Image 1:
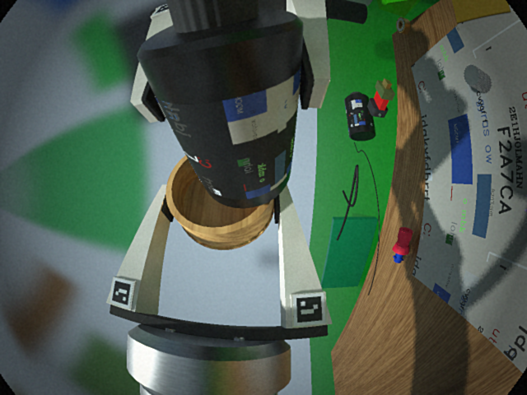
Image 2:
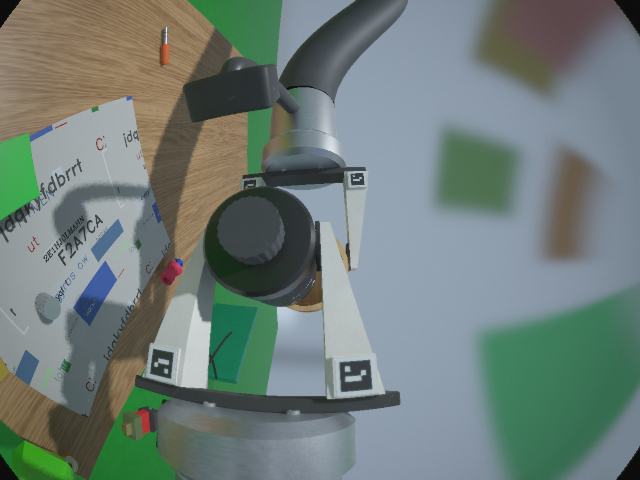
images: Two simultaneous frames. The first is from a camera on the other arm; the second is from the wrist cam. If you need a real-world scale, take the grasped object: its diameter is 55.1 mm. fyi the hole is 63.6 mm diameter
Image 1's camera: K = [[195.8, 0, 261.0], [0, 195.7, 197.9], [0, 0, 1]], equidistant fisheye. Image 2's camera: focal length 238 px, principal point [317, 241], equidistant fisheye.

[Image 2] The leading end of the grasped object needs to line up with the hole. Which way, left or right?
right
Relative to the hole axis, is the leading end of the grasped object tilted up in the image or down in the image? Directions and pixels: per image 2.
down
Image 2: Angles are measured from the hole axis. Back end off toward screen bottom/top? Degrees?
Toward screen top, 2°
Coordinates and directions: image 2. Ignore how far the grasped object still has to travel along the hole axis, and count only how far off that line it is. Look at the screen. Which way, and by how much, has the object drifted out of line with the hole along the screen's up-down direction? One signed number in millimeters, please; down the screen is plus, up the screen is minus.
+5.6 mm
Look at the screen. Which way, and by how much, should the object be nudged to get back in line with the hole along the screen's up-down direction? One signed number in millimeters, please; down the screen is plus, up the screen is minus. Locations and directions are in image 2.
-5.6 mm
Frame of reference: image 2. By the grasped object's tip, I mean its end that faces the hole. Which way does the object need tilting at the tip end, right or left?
Right
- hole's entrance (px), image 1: [218, 180]
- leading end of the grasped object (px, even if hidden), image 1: [245, 169]
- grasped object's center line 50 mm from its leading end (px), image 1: [232, 101]
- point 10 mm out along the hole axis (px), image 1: [215, 170]
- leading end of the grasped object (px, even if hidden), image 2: [281, 272]
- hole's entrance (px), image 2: [304, 266]
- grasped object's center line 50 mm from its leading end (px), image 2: [269, 256]
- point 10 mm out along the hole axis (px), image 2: [302, 264]
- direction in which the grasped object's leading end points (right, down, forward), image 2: [0.00, 0.32, 0.95]
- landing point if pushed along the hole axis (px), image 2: [282, 273]
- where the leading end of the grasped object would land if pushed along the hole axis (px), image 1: [246, 173]
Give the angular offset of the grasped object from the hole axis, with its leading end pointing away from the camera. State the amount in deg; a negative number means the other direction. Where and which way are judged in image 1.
1
